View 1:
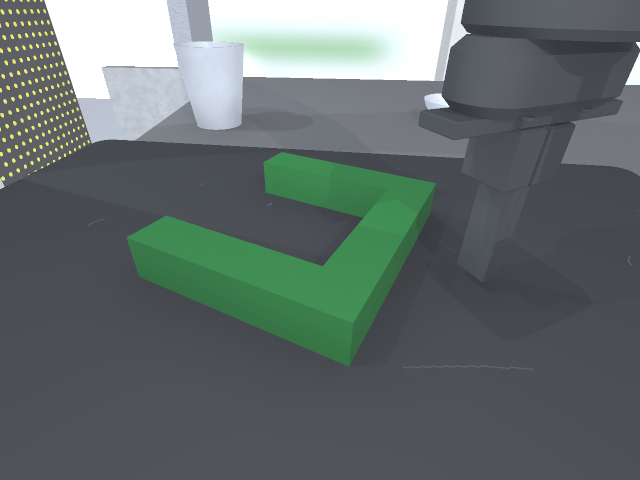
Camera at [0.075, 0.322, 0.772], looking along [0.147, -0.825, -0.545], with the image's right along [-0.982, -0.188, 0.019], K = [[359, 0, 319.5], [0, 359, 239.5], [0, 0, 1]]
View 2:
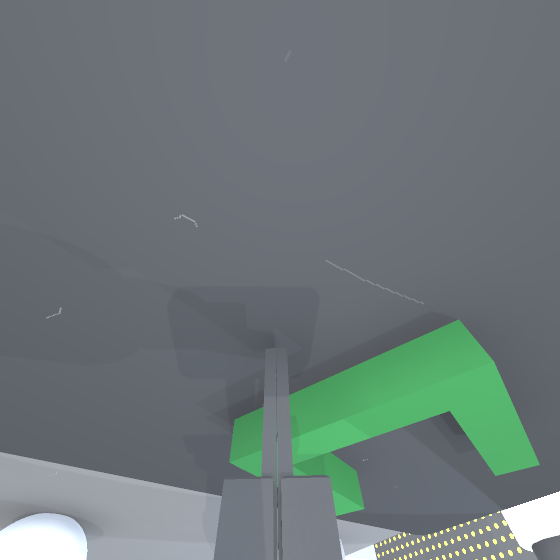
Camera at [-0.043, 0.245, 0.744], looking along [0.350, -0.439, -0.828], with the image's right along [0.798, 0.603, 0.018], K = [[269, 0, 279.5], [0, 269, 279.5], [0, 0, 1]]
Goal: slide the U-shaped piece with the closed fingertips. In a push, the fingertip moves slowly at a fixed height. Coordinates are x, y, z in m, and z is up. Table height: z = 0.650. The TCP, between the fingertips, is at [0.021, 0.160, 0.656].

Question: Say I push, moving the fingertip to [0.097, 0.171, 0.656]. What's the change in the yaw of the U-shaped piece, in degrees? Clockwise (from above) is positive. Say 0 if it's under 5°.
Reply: 18
